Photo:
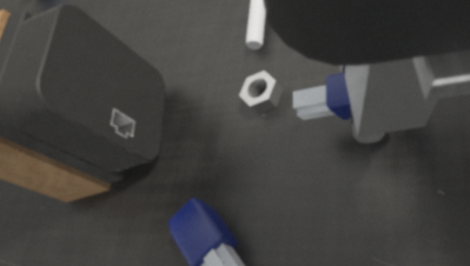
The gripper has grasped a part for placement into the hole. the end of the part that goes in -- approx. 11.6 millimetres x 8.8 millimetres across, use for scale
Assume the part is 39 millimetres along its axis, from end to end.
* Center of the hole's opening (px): (123, 122)
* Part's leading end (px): (300, 104)
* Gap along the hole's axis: 81 mm
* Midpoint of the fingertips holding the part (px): (360, 100)
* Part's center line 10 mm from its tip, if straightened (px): (323, 97)
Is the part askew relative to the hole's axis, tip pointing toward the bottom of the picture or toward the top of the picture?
Up
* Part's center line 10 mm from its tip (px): (323, 100)
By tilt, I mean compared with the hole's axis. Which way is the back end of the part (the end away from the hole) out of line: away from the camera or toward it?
Toward it
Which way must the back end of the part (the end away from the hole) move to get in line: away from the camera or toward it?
Away from the camera
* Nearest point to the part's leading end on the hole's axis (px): (290, 66)
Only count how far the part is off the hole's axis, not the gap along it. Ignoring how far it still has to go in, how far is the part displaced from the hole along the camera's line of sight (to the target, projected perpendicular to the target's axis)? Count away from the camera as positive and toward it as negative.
-3 mm
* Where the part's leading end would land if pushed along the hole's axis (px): (130, 157)
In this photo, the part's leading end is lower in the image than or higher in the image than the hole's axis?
Lower
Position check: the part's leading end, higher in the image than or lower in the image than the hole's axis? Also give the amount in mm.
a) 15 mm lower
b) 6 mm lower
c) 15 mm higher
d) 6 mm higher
a
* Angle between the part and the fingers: 64°
